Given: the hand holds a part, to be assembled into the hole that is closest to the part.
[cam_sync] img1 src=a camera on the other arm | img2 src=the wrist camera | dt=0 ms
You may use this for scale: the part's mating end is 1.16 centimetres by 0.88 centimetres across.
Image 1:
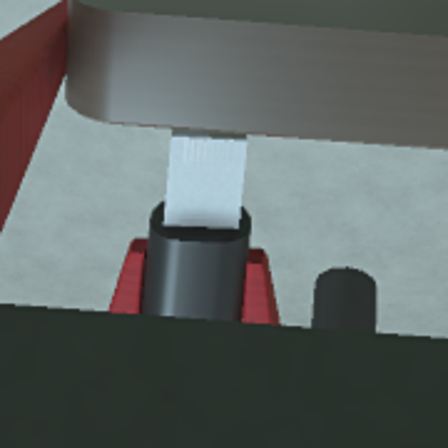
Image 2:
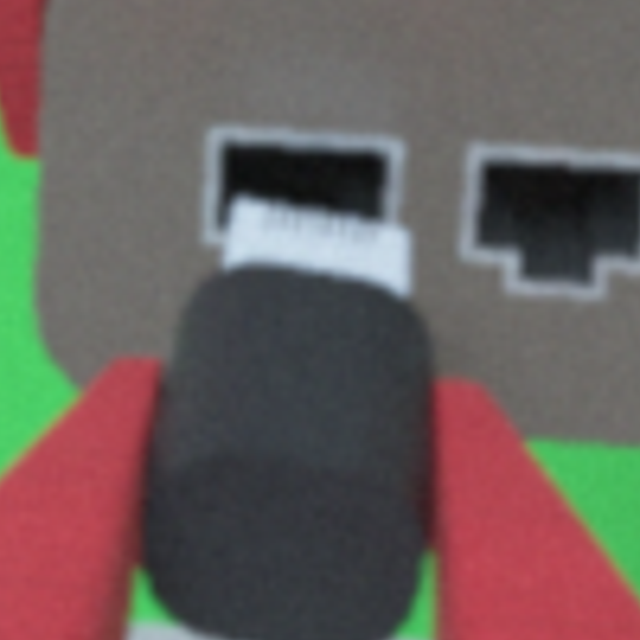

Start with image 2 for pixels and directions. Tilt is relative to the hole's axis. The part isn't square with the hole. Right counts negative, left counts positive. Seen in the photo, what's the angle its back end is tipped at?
1.7°
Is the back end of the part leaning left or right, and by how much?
Left, 1.7°
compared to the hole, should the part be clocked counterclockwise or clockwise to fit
counterclockwise
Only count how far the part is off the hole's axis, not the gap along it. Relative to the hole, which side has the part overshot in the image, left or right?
Right
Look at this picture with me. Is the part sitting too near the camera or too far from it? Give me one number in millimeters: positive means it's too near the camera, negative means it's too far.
-1.3 mm
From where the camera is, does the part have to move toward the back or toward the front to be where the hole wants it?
front
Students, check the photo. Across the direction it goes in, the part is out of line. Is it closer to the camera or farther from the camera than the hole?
Farther
